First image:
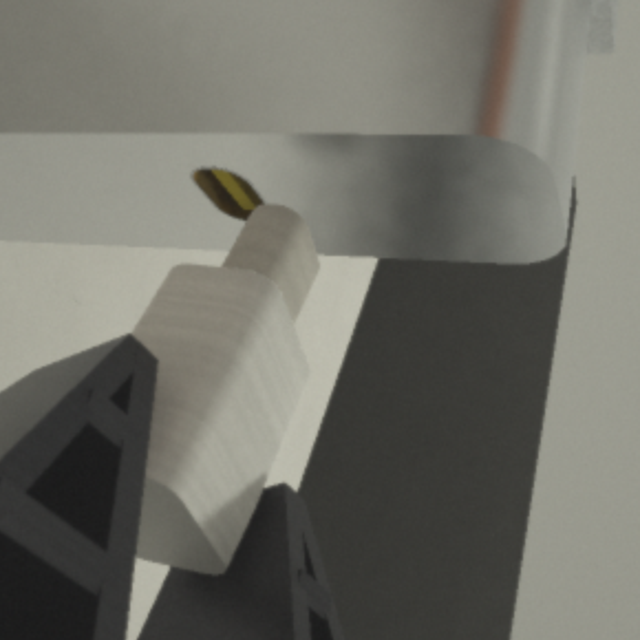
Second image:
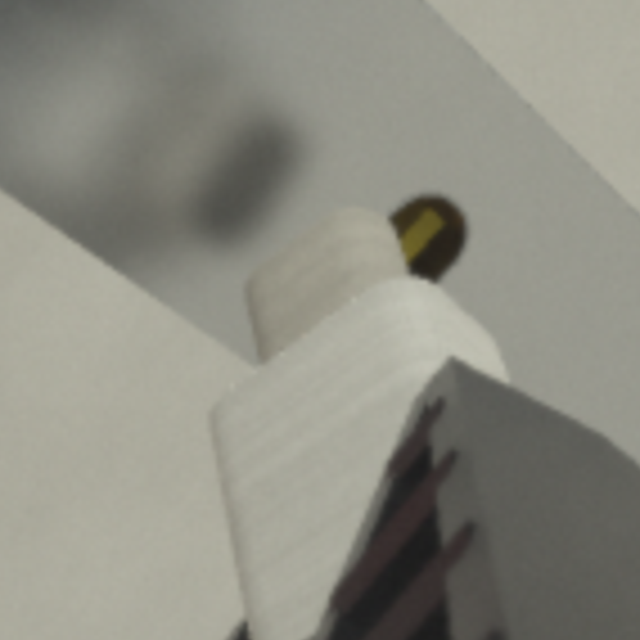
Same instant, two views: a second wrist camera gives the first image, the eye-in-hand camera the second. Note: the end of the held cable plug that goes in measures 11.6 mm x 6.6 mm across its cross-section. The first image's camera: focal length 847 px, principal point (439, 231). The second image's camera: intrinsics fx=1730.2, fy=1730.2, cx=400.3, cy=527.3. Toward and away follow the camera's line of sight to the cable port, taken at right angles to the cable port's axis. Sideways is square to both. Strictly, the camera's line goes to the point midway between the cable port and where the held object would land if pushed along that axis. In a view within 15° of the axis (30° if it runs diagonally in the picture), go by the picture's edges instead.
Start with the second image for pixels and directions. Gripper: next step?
Tilt the held cable plug's tail end 16° right and 4° to the near side, pivoting on its tip. Twist it 3° counterclockwise, as seen from its tail end. Move the held cable plug 4 mm right and 10 mm to the far side. Then slide it straight in.
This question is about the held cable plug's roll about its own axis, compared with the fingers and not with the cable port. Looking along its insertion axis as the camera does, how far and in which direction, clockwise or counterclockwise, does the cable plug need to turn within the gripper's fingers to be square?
It needs to turn 21° counterclockwise in the fingers.
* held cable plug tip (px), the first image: (287, 240)
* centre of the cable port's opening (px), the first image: (233, 196)
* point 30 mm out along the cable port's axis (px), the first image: (154, 440)
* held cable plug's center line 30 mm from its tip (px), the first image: (162, 483)
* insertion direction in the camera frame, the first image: [0.16, -0.87, 0.46]
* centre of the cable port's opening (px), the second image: (400, 265)
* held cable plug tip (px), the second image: (320, 265)
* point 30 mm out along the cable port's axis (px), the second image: (589, 471)
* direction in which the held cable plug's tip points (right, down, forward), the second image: [-0.20, -0.74, 0.64]
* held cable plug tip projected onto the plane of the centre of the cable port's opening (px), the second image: (283, 221)
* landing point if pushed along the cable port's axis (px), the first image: (302, 184)
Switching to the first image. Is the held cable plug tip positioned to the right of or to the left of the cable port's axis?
right
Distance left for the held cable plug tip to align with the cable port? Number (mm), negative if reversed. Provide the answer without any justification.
7
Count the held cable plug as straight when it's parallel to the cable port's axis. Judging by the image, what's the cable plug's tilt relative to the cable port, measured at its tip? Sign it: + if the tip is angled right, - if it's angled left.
10°
